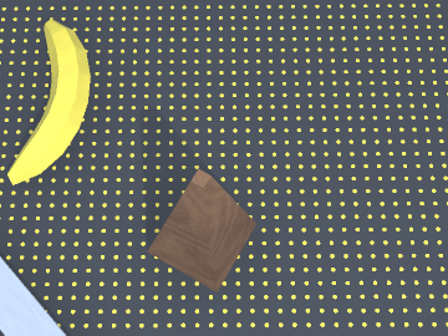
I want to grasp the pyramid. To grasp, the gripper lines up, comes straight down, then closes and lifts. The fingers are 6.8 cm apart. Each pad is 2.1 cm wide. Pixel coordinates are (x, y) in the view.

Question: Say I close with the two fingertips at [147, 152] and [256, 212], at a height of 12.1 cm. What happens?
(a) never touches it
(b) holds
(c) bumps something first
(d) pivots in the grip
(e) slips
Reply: b
